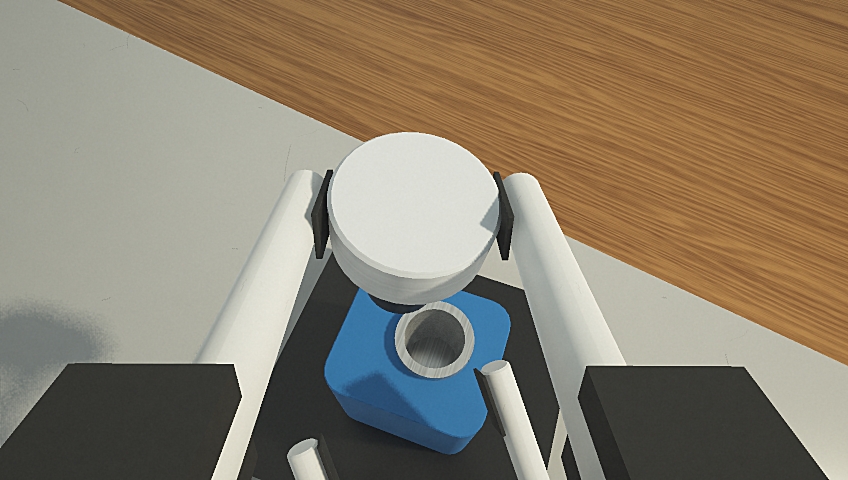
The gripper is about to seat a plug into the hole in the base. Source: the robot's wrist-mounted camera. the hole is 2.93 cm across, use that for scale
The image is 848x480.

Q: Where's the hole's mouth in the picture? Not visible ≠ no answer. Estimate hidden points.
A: (434,337)
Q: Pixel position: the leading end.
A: (400,280)
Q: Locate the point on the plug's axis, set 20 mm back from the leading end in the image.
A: (406,249)
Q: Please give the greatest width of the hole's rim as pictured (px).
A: 61
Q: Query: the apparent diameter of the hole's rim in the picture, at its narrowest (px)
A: 59
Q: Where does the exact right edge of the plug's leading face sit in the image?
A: (435,283)
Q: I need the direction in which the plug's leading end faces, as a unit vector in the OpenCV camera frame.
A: [-0.12, 0.49, 0.86]
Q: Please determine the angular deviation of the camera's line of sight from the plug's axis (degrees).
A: 25
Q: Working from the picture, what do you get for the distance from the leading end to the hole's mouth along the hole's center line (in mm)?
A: 89.1
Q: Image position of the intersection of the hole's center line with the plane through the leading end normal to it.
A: (446,251)
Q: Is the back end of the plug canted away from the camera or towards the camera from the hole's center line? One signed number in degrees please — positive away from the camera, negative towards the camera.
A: 1
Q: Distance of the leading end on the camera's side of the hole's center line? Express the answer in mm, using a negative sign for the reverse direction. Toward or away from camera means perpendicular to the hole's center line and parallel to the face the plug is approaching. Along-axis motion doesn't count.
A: 11.1
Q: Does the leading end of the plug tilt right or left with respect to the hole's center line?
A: Left
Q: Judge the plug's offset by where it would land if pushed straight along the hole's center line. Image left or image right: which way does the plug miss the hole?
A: Image left
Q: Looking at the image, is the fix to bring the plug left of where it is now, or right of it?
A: The fix is to bring it right.
